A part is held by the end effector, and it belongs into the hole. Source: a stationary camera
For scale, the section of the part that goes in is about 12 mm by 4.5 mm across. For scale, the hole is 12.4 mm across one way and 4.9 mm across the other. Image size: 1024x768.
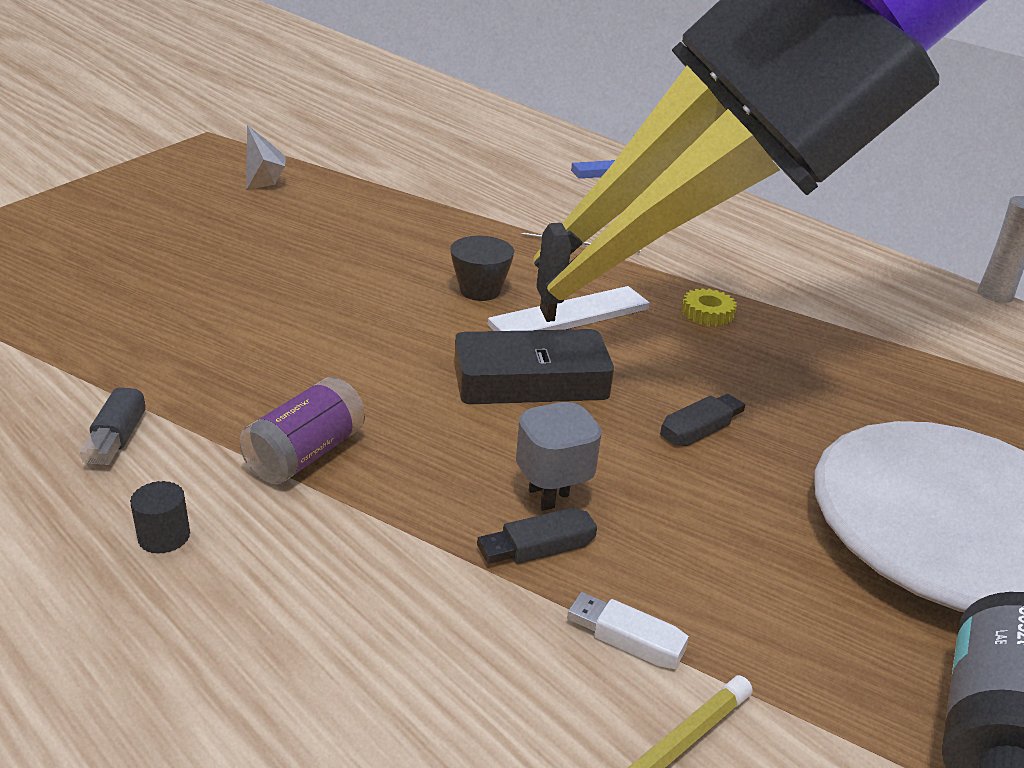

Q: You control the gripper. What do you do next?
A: Swing the part's tail end 7 deg away from the camera, pivoting on its bottom. Turn it 7 deg clockwise, as seen from its tail end. Shift the part 1 mm away from the camera. Then slide it straight in.
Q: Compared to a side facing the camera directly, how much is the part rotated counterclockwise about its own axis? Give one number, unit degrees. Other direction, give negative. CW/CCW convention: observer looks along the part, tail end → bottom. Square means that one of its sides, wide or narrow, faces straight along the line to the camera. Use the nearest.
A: 21
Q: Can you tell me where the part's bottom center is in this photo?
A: (547, 314)
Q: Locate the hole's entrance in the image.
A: (543, 356)
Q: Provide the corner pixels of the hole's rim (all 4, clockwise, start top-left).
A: (536, 349), (545, 349), (549, 362), (540, 362)
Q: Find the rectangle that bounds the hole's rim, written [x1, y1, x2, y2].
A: [536, 349, 549, 362]
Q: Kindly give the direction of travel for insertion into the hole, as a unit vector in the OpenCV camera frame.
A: [-0.06, 0.83, 0.56]
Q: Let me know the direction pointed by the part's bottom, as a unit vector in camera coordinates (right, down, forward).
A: [-0.08, 0.76, 0.65]
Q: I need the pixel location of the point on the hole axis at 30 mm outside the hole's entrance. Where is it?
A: (547, 304)
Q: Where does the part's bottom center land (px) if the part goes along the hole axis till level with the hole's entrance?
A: (543, 357)
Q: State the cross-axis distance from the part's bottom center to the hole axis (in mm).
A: 1
